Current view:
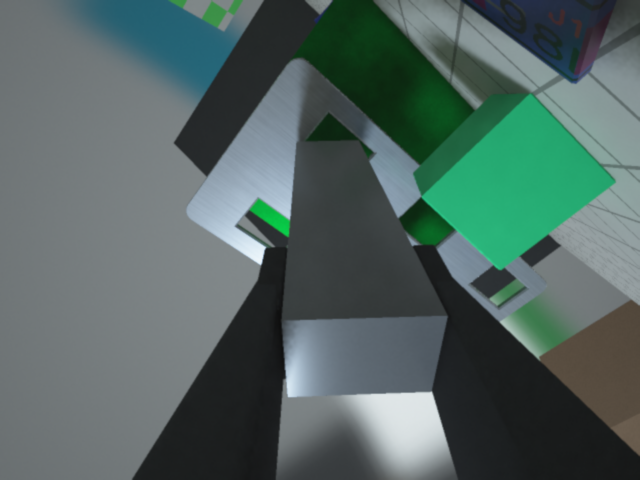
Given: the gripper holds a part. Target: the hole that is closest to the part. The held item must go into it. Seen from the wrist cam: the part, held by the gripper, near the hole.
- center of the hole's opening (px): [337, 149]
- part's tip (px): [327, 162]
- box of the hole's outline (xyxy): [300, 112, 374, 183]
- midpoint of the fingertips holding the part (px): [348, 280]
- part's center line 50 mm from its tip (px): [335, 204]
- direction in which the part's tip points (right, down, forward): [-0.03, -0.50, 0.87]
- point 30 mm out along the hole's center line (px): [342, 170]
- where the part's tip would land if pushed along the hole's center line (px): [327, 160]
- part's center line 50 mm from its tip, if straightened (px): [332, 205]
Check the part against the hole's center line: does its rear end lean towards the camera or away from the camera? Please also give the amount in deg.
0°
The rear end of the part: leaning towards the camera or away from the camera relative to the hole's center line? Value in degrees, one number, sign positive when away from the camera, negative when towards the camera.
0
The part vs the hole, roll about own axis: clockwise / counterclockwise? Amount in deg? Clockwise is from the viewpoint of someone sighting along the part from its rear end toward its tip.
counterclockwise, 41°
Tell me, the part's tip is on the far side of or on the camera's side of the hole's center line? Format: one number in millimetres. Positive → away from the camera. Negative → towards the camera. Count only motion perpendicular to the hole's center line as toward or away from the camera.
4.0
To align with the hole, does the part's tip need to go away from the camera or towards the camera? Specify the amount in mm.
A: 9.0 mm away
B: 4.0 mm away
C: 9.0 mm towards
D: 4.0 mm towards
D
